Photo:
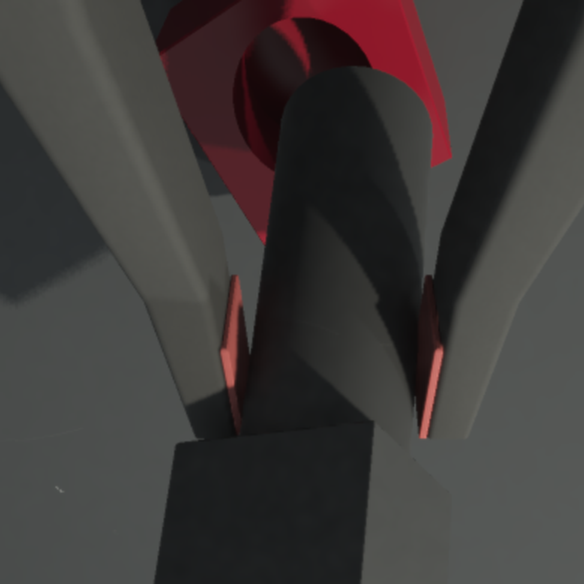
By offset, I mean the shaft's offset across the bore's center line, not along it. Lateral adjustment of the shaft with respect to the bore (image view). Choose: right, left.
Left

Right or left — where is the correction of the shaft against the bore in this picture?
Left

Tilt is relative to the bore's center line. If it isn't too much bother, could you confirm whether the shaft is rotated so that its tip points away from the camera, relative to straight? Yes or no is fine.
No

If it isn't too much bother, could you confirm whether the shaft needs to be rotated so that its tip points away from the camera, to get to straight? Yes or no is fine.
Yes

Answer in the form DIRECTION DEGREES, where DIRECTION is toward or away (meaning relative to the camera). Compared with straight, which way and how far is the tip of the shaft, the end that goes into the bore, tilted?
toward 20

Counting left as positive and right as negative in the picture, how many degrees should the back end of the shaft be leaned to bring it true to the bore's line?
-2°

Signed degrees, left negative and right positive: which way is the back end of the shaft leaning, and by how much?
-2°

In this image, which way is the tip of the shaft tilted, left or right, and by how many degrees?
Right, 2 degrees

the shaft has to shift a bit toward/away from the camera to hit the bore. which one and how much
away, 1.0 mm
